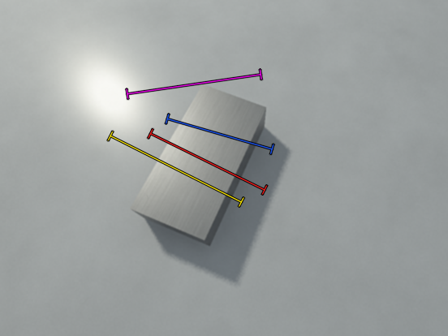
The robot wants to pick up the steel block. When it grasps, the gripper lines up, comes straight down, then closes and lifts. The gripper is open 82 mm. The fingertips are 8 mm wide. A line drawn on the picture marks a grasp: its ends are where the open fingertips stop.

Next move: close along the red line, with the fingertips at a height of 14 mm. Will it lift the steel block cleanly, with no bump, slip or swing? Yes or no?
Yes
